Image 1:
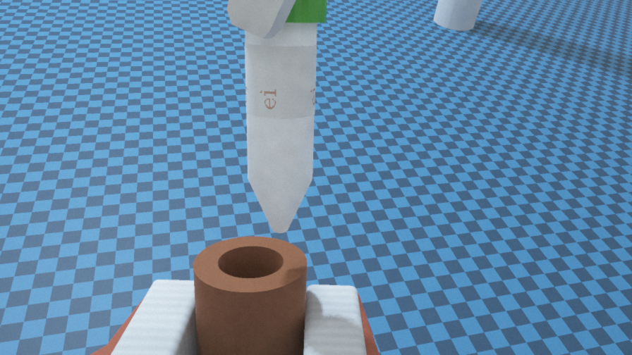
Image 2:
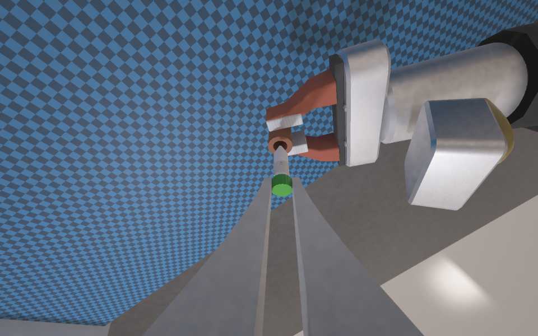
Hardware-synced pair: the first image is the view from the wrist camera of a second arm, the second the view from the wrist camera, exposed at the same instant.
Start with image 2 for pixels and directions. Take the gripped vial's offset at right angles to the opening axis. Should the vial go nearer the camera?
No

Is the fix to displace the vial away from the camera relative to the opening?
Yes

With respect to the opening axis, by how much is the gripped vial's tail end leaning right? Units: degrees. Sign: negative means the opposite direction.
+1

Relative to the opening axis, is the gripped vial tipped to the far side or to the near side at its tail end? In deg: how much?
0°

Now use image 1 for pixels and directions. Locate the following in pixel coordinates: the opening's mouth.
(251, 261)

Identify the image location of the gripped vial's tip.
(279, 229)

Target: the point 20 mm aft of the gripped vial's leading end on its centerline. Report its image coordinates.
(280, 112)

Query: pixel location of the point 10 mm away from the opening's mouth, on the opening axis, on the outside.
(250, 208)

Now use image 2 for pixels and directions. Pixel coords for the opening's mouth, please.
(280, 146)

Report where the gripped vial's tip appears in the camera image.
(280, 146)

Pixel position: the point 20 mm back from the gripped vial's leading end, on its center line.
(281, 165)

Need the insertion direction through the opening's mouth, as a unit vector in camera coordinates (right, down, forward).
[0.03, -0.72, 0.69]

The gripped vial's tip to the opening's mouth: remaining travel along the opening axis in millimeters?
6.9 mm

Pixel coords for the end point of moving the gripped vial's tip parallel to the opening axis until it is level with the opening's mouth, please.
(280, 141)

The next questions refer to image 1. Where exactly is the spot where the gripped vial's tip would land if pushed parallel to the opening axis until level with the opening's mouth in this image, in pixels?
(279, 265)
